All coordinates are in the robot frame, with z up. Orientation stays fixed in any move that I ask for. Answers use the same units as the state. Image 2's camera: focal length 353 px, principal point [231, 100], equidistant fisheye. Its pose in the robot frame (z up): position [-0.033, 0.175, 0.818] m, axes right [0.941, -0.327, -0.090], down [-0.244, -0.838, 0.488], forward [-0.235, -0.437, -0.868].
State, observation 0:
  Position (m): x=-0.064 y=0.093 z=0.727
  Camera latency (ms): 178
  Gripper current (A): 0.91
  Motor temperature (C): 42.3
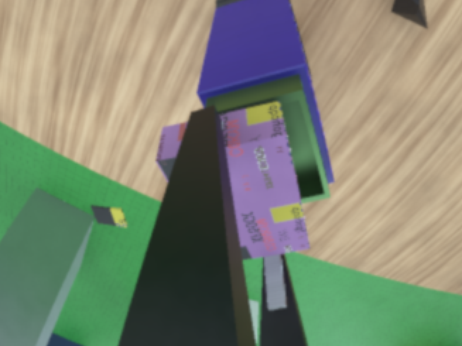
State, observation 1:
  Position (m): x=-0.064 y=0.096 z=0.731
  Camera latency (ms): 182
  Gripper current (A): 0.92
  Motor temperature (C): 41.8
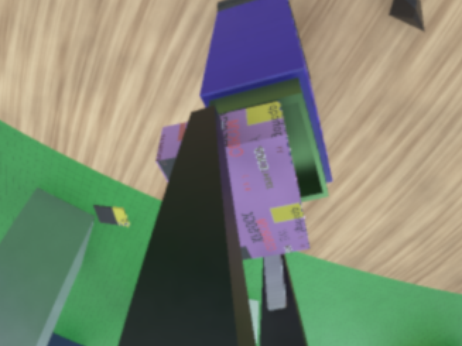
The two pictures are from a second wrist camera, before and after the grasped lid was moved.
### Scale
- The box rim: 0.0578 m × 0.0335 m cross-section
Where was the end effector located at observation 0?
x=-0.064 y=0.093 z=0.727
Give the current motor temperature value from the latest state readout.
41.8 C
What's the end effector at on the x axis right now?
-0.064 m
